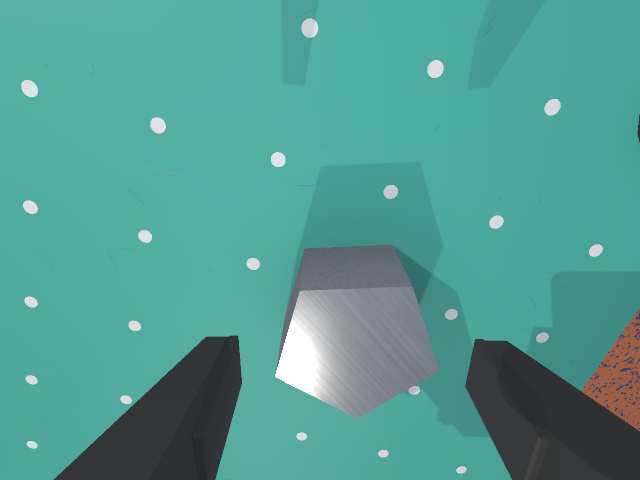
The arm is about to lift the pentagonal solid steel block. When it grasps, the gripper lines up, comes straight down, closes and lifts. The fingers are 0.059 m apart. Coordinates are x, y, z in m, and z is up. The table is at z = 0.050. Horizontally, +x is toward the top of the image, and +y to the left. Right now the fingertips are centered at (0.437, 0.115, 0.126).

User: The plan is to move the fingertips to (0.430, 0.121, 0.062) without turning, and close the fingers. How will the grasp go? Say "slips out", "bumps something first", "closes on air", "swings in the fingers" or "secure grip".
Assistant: bumps something first

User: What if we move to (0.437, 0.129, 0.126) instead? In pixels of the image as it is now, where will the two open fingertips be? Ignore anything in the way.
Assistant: (187, 359) and (415, 362)

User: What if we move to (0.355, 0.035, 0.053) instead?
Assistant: (432, 392) and (543, 394)
